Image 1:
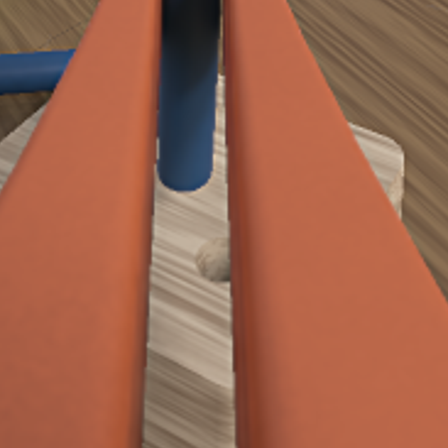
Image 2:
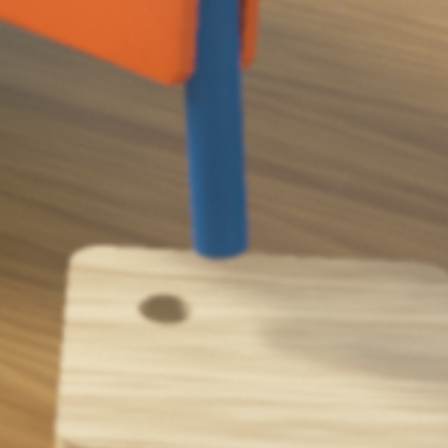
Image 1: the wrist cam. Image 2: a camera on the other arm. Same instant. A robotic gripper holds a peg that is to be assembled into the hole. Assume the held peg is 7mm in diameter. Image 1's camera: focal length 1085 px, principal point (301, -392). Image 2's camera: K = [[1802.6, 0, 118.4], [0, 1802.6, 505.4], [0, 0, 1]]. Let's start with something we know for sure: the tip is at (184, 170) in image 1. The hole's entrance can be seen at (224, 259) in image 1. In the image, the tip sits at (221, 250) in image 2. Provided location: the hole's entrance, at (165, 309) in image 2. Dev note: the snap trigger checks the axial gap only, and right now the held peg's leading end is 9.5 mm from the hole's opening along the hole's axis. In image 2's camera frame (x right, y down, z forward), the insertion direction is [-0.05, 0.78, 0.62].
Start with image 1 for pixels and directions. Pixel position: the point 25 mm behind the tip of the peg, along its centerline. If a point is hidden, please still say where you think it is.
(191, 14)

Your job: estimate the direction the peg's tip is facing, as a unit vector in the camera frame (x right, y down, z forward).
[-0.07, 0.92, 0.38]

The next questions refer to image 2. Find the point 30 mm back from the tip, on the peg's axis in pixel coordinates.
(209, 11)

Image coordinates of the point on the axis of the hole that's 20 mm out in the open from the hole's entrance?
(175, 170)

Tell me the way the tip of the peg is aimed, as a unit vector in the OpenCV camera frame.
[0.08, 0.86, 0.50]

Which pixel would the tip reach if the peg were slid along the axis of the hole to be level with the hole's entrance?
(215, 314)

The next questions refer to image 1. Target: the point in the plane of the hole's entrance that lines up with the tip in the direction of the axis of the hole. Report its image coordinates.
(184, 235)

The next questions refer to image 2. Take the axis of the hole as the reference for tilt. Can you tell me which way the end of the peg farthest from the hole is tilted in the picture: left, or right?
Left

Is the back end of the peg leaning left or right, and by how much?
Left, 8°

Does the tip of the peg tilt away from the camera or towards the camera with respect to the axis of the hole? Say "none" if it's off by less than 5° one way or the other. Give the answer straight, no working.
towards

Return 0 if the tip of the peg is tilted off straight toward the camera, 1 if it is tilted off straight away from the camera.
0

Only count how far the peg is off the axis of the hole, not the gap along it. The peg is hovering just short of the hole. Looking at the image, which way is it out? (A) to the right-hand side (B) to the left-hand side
A

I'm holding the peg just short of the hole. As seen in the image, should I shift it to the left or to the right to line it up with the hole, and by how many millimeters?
To the left, 6 mm

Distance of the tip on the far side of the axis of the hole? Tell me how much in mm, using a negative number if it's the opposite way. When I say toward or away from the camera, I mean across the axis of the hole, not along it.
0

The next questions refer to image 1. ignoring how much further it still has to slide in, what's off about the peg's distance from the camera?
it's too far

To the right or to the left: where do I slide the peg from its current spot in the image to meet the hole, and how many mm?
To the right, 5 mm

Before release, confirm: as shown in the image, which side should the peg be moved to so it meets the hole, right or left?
Right
